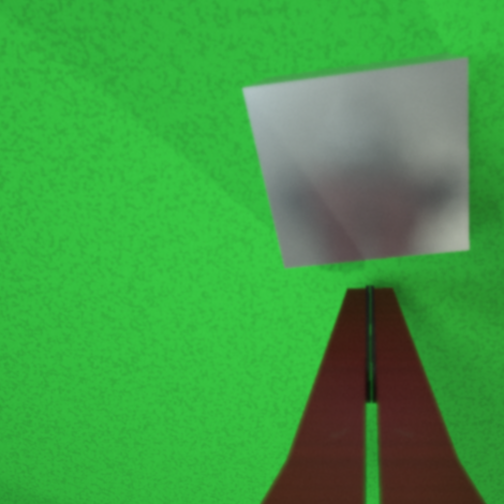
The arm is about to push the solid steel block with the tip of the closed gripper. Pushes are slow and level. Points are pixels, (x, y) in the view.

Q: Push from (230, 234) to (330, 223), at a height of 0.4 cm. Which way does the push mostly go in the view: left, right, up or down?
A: right

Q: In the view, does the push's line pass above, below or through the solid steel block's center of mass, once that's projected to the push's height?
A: Below it

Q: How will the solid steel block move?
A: It slides, and turns counterclockwise by about 25° (seen from above).
